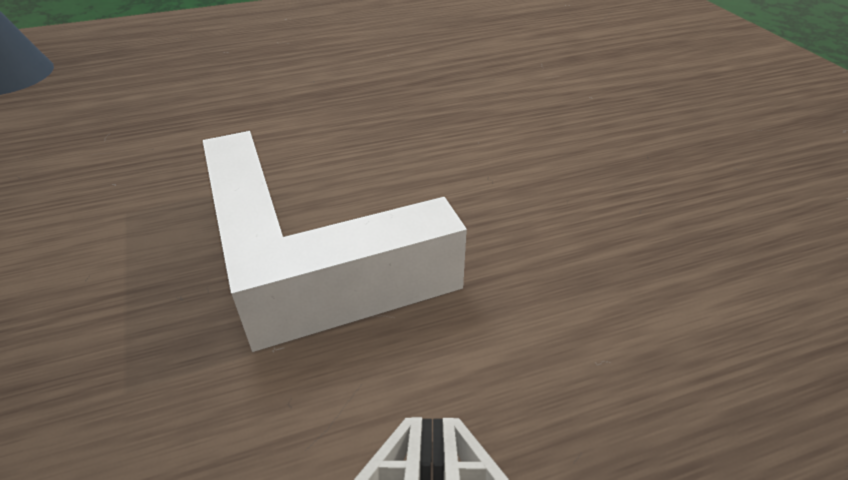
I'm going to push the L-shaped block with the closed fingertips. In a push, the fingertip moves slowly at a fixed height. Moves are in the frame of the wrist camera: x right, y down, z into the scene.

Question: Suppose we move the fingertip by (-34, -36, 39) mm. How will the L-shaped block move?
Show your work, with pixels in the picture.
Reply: The push goes from (432, 426) to (320, 271).
In the picture, it goes mostly up.
The center of mass is at (298, 242). Projected to the push's height, it's at (297, 237).
The push's line passes through the center of mass.
Pushing up, through the center of mass, slides it with almost no turn.
Answer: It slides along with almost no turn.

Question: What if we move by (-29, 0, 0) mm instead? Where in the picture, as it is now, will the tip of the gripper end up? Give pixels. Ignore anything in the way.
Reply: (311, 425)

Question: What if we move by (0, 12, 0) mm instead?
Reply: (432, 475)

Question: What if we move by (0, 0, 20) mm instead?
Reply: (431, 402)
